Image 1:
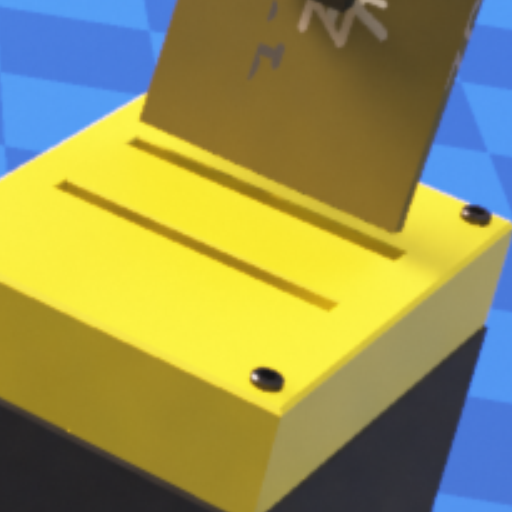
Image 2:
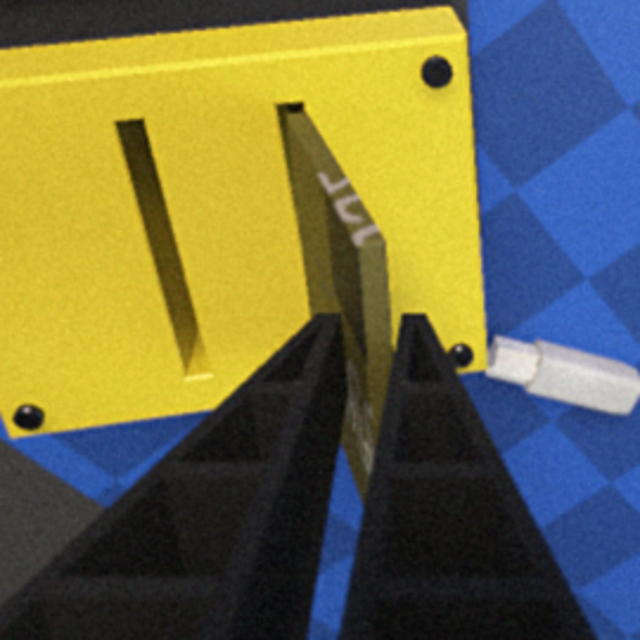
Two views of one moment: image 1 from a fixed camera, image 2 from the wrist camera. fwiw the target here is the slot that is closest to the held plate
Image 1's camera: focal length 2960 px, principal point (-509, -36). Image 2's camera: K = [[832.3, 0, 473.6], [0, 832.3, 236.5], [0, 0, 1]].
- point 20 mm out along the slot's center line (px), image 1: (288, 95)
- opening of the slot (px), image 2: (313, 241)
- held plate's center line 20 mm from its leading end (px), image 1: (301, 69)
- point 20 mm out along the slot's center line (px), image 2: (311, 300)
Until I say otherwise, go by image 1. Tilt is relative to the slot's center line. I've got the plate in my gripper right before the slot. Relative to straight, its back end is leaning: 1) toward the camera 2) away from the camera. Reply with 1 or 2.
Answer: 2
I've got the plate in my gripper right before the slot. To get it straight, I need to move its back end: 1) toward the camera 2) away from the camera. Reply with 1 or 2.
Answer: 1
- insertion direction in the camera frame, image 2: [-0.15, -0.46, 0.87]
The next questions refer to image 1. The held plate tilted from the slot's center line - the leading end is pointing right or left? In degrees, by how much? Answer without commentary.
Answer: 4° left
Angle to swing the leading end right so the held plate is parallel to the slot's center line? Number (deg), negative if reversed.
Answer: +4
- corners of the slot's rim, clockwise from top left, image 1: (126, 143), (138, 136), (404, 251), (393, 260)
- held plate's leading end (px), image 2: (312, 251)
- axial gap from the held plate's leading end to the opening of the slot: 4.2 mm
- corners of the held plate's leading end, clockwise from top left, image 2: (285, 114), (307, 111), (334, 367), (316, 371)
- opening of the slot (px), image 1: (262, 196)
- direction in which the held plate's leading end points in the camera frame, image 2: [-0.35, -0.42, 0.84]
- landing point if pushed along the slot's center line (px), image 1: (260, 196)
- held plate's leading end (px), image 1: (266, 175)
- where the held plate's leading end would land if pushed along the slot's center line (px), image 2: (312, 240)
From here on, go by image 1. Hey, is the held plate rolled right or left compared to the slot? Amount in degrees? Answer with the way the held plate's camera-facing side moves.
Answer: 3° left
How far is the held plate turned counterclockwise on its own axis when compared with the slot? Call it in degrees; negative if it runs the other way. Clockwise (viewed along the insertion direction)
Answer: -3
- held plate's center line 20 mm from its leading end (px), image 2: (336, 307)
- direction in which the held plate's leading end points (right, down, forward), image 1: [-0.24, 0.94, 0.25]
